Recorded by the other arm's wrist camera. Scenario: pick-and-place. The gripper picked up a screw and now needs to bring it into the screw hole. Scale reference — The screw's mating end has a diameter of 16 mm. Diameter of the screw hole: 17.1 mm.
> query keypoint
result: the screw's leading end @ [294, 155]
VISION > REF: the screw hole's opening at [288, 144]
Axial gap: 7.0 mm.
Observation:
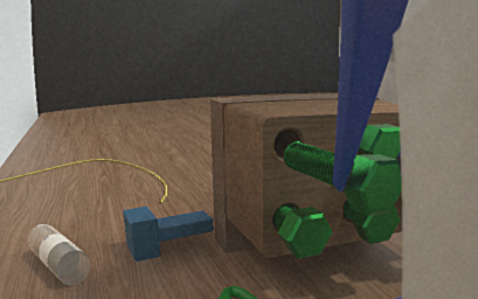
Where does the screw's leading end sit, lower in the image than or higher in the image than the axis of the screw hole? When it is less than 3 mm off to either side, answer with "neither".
Lower

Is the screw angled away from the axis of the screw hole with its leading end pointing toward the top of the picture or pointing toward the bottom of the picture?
Down

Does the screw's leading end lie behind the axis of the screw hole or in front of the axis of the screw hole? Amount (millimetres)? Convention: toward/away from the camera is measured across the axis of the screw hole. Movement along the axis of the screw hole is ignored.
2.3 mm behind

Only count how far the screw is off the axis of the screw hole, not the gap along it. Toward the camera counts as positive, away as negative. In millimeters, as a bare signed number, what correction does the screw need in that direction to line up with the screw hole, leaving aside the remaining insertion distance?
2.3

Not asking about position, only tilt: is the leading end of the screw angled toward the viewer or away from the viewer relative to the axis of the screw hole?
Toward

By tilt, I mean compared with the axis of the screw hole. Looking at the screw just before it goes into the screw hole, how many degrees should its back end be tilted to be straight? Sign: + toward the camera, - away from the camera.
+7°
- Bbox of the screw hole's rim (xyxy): [275, 129, 302, 159]
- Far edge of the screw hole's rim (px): [300, 150]
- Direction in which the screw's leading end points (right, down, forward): [-0.51, -0.32, 0.80]
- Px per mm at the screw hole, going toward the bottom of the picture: 1.8
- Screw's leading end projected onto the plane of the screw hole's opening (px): [289, 152]
